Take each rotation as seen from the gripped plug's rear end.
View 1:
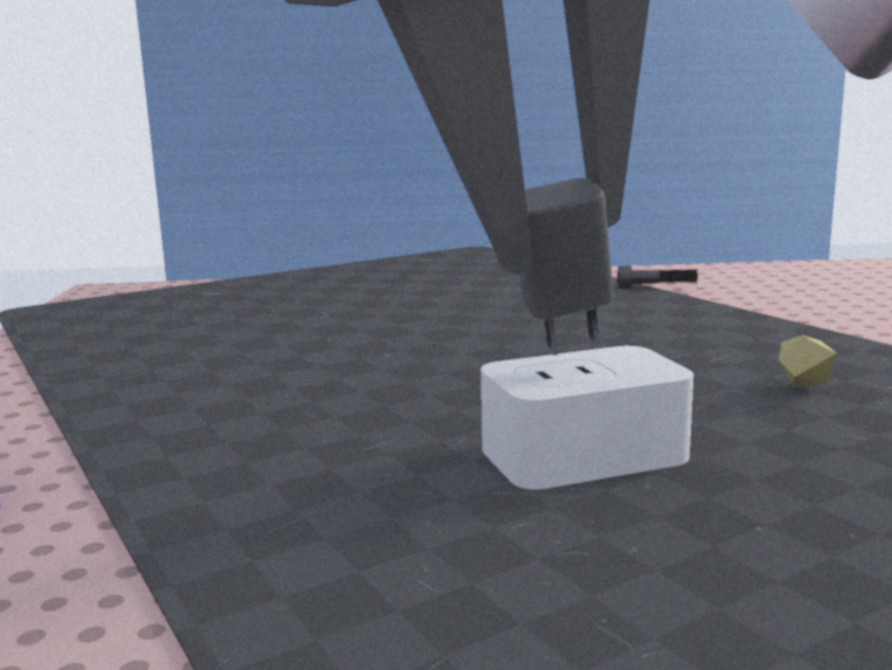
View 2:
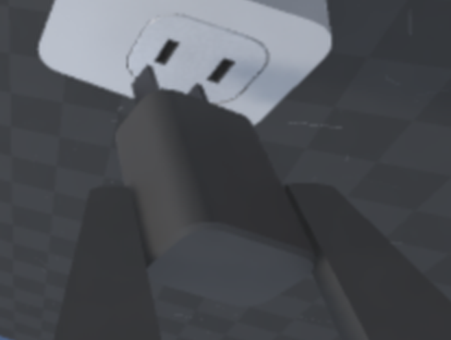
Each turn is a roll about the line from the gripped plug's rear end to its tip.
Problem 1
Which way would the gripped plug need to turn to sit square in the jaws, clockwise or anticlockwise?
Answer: Anticlockwise

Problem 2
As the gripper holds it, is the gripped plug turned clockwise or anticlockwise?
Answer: Clockwise

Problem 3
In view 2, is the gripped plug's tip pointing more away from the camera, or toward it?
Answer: Away
